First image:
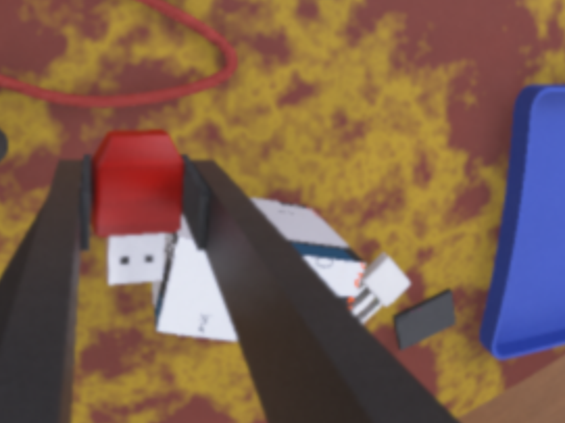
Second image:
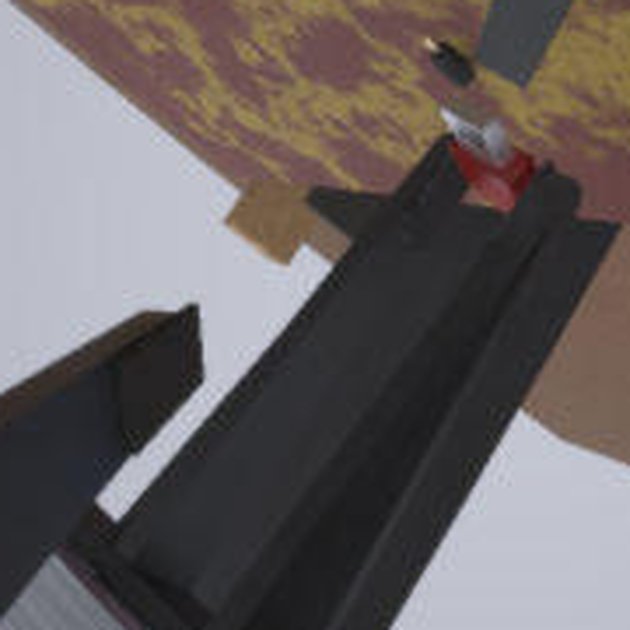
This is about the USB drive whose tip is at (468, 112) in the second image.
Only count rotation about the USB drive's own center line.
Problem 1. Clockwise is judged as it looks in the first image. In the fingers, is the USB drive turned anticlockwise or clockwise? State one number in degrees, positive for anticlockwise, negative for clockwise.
8
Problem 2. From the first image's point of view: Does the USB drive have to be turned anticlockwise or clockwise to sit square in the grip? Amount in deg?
8° clockwise
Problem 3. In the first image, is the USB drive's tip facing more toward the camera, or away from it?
Away
